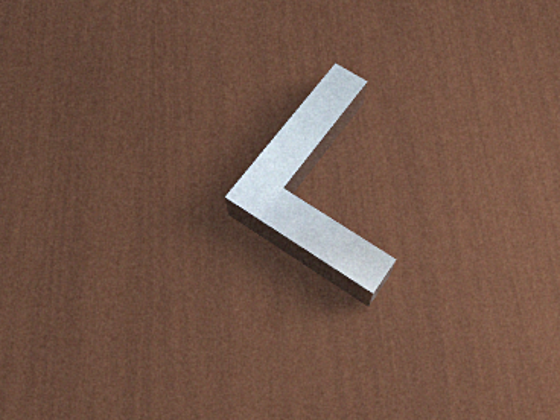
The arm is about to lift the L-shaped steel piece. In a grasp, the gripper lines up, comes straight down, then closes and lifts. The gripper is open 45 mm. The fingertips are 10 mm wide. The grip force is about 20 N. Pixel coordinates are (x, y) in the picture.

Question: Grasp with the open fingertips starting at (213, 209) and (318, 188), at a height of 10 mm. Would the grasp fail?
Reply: No
